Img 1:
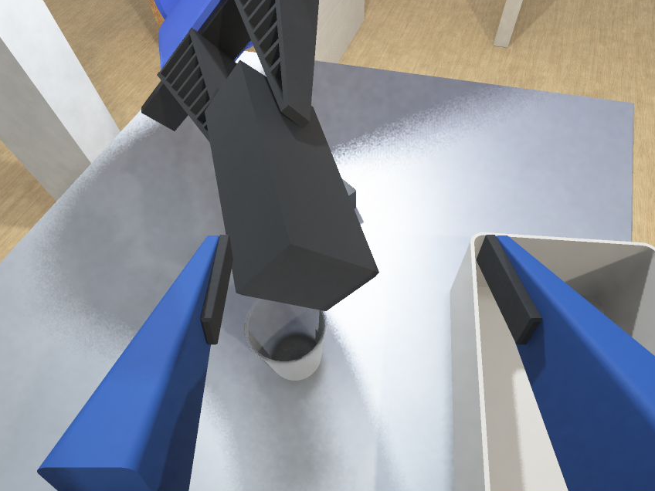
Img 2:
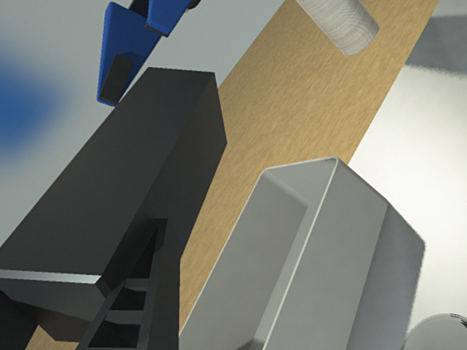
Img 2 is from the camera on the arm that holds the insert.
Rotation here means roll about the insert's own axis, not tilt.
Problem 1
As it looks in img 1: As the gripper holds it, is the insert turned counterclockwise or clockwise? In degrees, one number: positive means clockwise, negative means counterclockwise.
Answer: -6

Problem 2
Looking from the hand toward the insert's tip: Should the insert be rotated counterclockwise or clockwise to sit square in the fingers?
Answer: Counterclockwise

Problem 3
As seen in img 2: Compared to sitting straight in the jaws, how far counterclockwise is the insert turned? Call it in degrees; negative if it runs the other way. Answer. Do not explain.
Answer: -6

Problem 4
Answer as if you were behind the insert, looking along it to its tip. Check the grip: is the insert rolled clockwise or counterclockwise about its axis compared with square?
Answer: Clockwise
